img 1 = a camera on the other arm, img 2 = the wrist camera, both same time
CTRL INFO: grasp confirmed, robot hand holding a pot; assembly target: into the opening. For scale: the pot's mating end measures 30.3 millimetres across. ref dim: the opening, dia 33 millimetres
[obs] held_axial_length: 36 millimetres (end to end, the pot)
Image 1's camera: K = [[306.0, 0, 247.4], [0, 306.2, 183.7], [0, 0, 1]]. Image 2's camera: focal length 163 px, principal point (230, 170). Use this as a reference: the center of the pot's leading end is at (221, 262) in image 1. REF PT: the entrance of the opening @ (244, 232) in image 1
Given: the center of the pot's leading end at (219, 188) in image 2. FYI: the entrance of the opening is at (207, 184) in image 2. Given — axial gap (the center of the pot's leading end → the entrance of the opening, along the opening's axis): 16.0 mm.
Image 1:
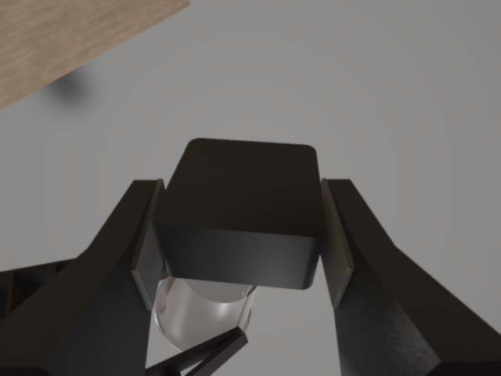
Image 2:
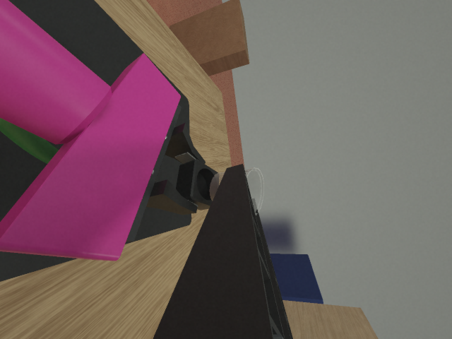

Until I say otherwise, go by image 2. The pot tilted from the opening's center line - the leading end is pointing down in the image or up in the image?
up
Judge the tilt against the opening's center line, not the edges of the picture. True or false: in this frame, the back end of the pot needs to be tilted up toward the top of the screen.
True
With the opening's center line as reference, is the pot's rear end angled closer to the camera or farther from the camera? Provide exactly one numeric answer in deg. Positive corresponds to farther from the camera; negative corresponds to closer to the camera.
-4
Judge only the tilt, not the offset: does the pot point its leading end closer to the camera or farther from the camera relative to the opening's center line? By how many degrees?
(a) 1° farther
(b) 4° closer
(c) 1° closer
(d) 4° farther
d
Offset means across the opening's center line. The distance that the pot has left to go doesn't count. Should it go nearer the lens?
No
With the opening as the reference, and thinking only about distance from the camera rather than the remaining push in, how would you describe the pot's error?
Closer to the camera than the target
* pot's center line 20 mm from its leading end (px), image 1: (211, 288)
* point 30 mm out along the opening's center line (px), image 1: (243, 284)
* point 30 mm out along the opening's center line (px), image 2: (233, 177)
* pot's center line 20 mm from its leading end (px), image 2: (238, 190)
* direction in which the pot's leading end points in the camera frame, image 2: [-0.84, -0.03, 0.54]
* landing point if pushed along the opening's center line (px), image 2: (206, 191)
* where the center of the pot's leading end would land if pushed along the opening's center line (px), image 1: (219, 231)
